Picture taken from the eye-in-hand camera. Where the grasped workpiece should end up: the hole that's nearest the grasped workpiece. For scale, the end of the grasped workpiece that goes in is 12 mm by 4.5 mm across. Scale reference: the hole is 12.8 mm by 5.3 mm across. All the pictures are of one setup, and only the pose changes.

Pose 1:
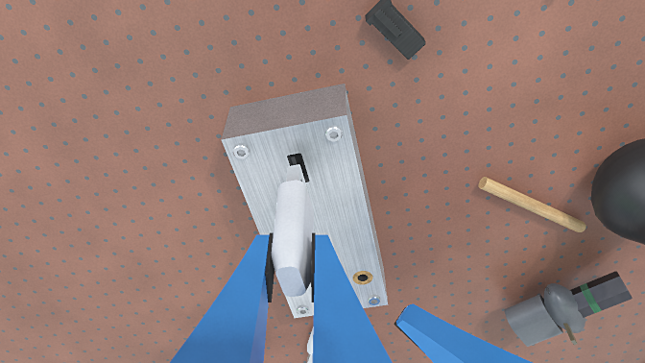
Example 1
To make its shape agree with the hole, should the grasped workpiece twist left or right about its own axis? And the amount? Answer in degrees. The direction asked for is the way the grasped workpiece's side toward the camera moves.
0°
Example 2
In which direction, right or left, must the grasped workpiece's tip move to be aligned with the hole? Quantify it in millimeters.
0.0 mm
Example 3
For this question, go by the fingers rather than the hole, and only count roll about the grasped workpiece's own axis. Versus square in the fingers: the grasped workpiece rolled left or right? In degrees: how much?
13° left
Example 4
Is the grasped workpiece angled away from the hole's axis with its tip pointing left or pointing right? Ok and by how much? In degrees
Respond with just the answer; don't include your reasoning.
0°
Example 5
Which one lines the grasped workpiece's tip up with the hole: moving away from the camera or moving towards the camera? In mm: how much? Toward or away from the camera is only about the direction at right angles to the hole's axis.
0.1 mm towards
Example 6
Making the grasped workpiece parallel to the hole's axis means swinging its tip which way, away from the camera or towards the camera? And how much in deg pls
0°

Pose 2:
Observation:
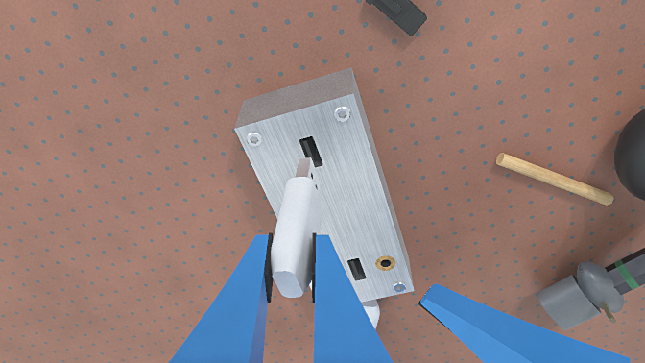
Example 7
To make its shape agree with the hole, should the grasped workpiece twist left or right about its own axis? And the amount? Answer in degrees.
4° left
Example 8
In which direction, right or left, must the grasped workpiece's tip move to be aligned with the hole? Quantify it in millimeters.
0.1 mm right
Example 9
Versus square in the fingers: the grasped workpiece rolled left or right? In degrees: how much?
15° left
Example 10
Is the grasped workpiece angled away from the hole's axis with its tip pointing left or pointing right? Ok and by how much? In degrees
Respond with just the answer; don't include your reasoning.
5° right
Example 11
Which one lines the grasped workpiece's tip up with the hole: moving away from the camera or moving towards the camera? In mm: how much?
0.2 mm away
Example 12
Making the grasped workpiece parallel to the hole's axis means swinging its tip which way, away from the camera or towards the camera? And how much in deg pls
8° away

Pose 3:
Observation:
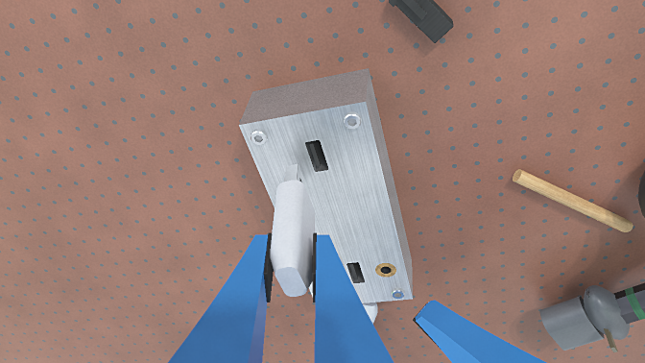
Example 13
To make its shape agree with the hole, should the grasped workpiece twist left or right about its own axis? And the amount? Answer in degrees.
2° right
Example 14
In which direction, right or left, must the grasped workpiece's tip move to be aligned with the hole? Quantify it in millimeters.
5.0 mm right
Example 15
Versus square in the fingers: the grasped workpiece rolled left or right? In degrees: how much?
17° left
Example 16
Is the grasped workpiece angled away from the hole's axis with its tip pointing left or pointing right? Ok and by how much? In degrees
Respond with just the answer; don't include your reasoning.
6° left
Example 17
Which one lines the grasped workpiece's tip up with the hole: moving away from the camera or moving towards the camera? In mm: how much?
6.8 mm towards
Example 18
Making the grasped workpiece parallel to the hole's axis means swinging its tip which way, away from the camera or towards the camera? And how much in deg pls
3° towards

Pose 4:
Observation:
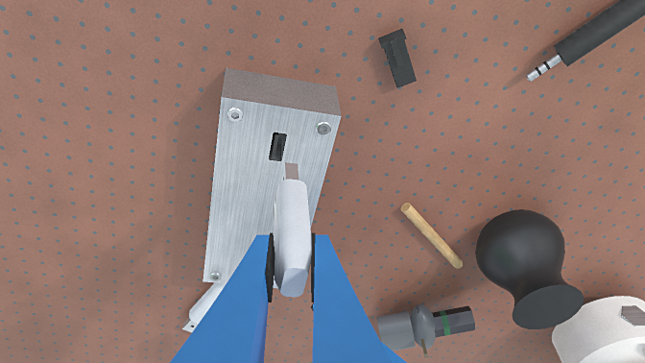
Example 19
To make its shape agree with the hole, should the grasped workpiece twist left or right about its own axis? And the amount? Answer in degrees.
1° right
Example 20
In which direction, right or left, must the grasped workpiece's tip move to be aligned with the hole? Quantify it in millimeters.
3.8 mm left
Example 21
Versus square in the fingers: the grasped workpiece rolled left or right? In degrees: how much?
12° right
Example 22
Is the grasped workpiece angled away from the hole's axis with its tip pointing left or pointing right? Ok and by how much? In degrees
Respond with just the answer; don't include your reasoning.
1° left
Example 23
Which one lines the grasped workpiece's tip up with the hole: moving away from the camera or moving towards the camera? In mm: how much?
2.9 mm away
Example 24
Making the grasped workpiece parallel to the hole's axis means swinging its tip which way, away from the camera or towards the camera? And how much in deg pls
0°

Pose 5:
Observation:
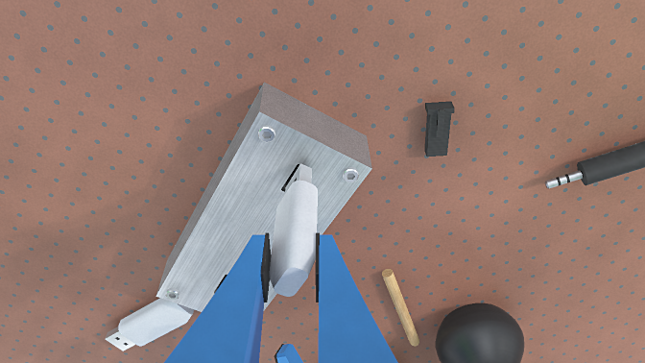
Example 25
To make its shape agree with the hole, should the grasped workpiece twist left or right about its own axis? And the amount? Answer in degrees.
2° right
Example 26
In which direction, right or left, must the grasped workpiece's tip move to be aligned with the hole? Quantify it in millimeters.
1.0 mm left
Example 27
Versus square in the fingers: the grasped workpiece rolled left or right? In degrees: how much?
28° right
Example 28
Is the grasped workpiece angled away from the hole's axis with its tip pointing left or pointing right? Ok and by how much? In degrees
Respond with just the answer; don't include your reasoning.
2° right
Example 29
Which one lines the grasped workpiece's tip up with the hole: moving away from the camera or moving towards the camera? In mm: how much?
2.2 mm away
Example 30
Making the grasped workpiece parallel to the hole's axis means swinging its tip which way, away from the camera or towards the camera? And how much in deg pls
2° away

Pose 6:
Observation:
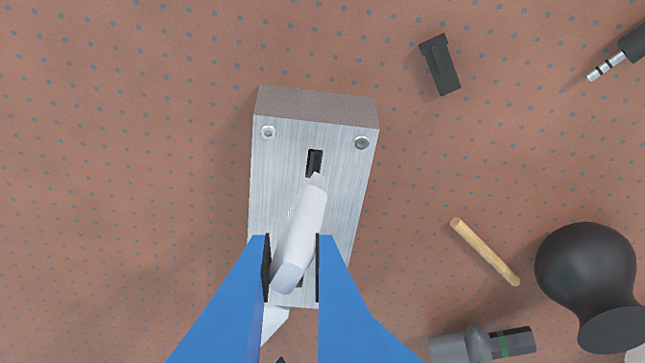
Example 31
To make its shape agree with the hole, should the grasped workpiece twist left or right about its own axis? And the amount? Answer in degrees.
19° left
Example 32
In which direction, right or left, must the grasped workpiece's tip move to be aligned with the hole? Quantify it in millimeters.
0.2 mm right
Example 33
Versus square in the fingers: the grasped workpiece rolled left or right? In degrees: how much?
27° right
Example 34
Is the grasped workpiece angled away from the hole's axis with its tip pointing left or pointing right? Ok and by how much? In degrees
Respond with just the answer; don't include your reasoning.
8° right
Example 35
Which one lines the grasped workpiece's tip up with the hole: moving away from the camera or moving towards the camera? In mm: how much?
1.9 mm towards
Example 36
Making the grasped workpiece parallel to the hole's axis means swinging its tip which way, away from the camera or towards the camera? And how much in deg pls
5° towards

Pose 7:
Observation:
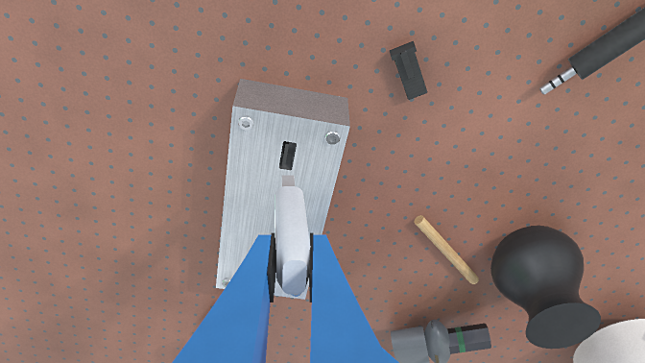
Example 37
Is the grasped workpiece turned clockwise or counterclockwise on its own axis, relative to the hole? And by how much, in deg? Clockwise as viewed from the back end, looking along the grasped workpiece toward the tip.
7° counterclockwise
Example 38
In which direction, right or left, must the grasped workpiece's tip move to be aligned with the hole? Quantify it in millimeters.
1.0 mm left
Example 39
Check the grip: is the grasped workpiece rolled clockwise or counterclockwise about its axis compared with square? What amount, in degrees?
4° clockwise
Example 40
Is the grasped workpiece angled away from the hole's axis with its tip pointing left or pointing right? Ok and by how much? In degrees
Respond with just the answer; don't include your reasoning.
5° left
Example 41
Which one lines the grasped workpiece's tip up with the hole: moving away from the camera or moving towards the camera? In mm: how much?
1.3 mm away
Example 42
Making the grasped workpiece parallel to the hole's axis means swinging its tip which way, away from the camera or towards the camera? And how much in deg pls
7° towards
